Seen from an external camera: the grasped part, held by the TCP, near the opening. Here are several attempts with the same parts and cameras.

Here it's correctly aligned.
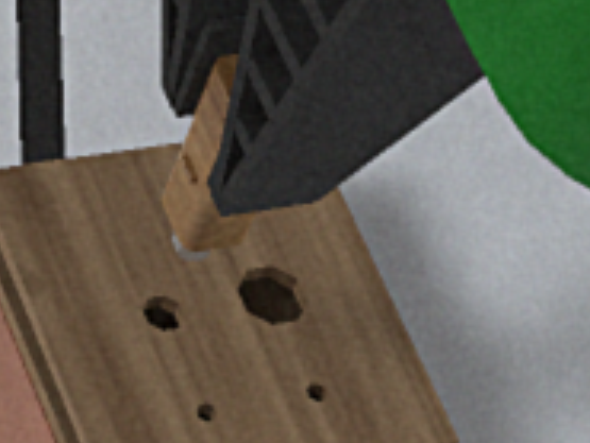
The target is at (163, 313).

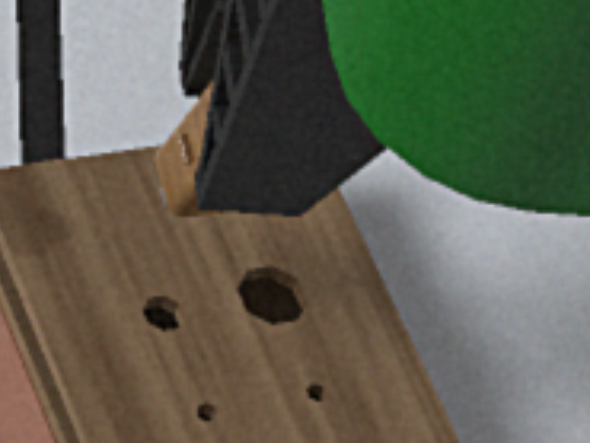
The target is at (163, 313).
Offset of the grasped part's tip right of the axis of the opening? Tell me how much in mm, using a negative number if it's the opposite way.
-3.6

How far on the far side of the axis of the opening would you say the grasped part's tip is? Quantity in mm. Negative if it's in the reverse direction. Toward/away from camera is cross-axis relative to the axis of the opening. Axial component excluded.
8.7

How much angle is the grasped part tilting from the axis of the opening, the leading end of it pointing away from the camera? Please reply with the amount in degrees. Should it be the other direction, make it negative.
11.4

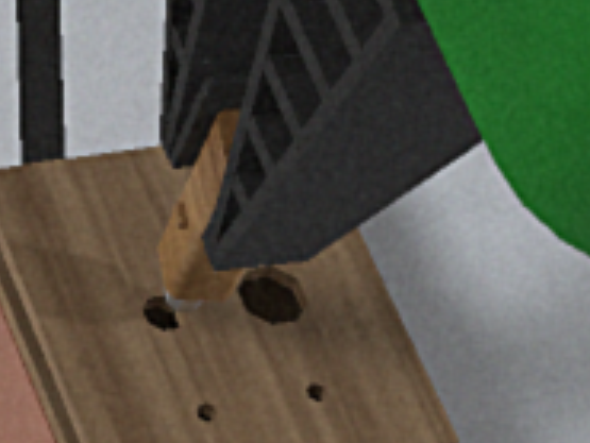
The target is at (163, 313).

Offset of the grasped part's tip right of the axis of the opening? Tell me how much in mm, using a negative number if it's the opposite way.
1.2

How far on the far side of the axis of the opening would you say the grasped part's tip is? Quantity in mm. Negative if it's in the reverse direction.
1.0

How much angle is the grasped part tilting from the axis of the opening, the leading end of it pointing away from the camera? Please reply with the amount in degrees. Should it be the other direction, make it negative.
-1.4

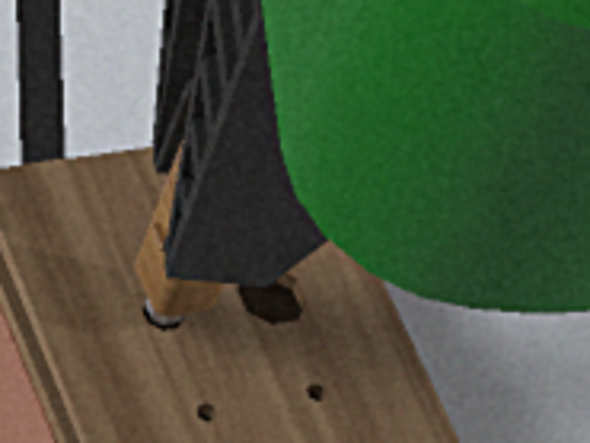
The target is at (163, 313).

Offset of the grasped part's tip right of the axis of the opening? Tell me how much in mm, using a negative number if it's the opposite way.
0.0

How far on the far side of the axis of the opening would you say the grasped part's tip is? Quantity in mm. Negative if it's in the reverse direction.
0.0

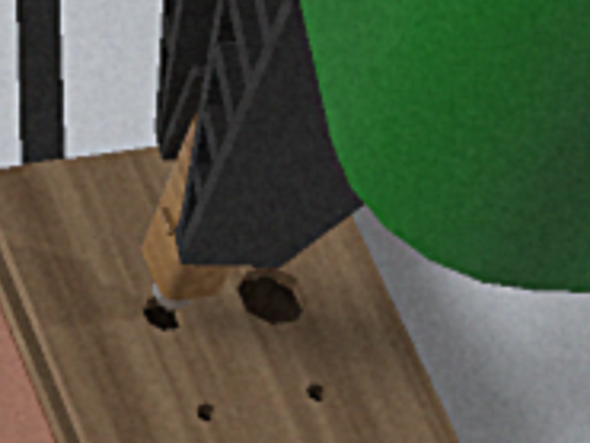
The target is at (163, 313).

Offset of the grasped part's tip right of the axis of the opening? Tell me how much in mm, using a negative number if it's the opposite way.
0.0

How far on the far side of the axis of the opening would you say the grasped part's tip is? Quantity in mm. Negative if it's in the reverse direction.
0.0

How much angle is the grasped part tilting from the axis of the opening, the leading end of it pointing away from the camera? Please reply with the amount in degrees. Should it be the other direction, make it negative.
0.0

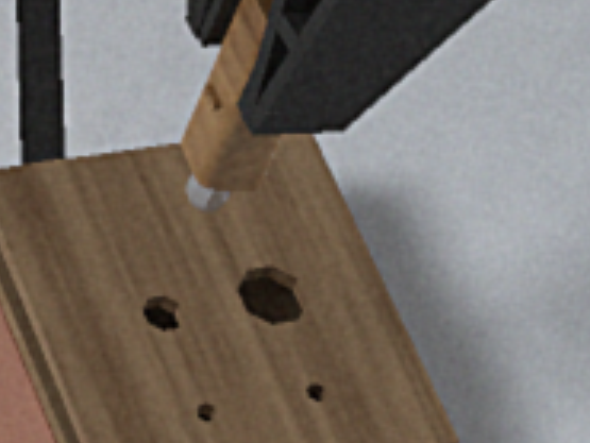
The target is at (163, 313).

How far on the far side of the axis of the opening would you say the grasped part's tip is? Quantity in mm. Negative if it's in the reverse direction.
4.0

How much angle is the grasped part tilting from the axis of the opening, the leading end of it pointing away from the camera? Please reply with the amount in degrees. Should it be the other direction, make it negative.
-10.8

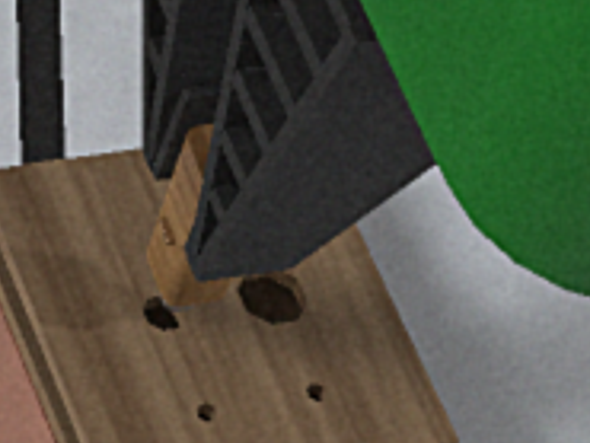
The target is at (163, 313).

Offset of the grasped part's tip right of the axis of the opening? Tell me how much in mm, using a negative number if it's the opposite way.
0.8

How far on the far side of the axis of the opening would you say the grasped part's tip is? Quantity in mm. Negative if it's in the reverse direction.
0.8

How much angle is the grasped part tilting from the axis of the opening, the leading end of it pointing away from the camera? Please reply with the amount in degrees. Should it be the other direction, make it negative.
4.9
